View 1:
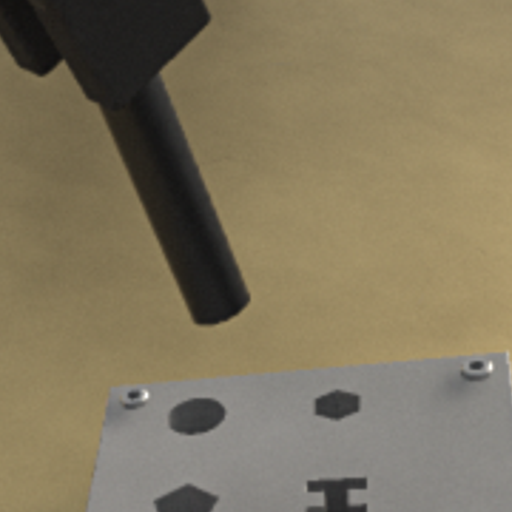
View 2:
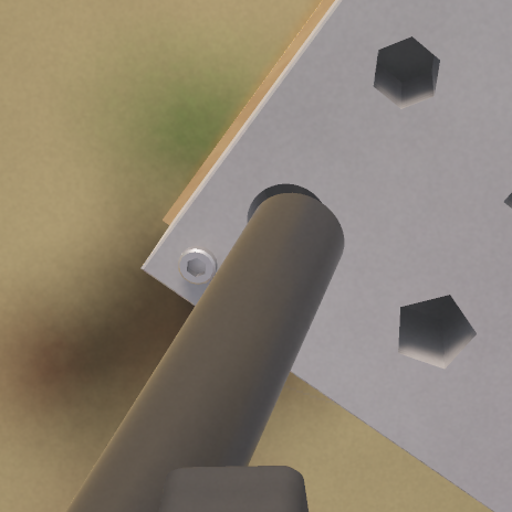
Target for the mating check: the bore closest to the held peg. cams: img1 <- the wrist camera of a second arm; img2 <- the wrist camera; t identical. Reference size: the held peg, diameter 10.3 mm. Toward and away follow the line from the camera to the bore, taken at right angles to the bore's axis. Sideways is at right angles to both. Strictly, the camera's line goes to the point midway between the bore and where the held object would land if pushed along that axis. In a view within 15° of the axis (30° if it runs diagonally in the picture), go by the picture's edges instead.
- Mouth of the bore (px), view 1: (196, 416)
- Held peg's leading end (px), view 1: (220, 306)
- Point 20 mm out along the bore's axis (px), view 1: (181, 324)
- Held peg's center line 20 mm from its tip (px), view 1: (178, 206)
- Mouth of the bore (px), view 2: (288, 223)
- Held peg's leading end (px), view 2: (297, 236)
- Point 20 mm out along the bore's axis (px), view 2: (268, 279)
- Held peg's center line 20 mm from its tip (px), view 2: (241, 340)
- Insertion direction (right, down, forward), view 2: [-0.01, -0.44, 0.90]
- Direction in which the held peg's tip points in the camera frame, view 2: [0.15, -0.58, 0.80]
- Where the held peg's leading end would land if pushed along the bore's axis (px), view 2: (314, 179)
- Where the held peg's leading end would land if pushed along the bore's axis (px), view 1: (234, 410)
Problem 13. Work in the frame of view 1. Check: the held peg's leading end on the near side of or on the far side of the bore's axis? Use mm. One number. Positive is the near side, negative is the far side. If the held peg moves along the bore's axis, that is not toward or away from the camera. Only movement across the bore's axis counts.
0.3
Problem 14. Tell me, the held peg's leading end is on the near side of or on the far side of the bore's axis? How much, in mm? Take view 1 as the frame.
0.3 mm to the near side
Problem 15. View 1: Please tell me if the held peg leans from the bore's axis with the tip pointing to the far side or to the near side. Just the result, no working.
Near side
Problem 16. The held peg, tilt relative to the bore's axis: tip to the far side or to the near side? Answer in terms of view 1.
Near side
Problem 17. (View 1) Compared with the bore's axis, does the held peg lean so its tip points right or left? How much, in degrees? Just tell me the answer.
12.9° right
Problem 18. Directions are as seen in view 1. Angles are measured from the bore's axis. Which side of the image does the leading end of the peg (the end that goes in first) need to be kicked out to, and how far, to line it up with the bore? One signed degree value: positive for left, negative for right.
12.9°
